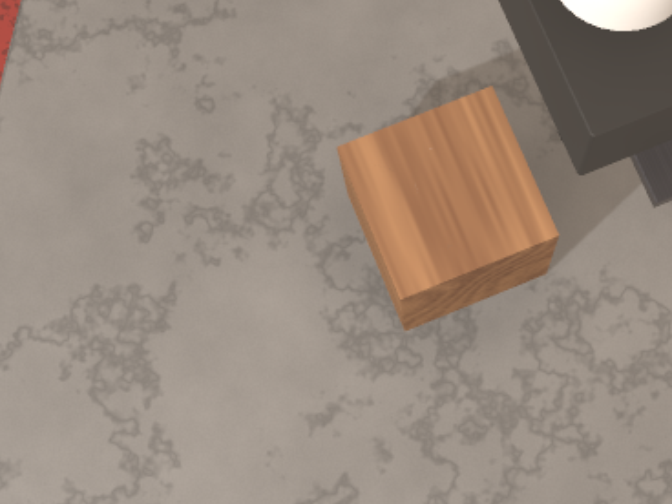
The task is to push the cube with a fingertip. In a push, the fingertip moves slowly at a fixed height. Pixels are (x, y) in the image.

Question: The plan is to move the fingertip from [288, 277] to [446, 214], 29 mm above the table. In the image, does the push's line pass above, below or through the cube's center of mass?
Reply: Through it

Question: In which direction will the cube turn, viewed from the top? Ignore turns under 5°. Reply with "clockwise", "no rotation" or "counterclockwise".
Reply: no rotation
